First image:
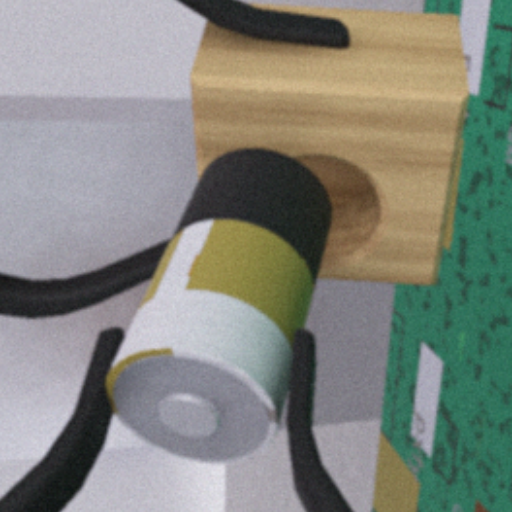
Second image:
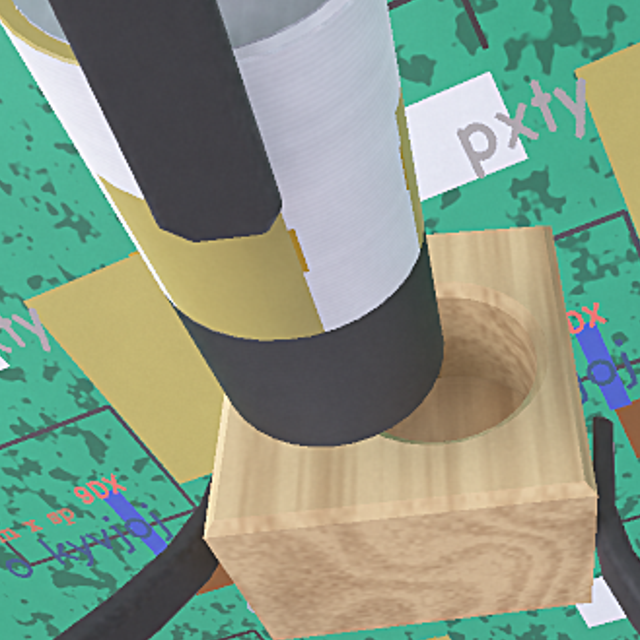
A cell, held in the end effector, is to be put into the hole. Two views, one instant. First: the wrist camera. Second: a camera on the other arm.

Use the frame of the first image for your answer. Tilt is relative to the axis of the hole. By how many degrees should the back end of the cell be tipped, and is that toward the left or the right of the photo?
7.1°, toward the right.
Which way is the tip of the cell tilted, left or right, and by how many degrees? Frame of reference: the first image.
Right, 7.1 degrees
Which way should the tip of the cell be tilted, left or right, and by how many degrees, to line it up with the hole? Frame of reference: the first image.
Left, 7.1 degrees
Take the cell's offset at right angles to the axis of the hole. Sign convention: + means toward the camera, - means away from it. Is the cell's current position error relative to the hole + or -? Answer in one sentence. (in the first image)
The error is +.
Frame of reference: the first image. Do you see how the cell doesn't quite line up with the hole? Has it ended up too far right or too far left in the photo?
It's ended up too far left.
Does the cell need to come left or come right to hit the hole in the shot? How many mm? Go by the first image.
Right, 10.3 mm
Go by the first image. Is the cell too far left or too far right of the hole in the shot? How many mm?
Left, 10.3 mm
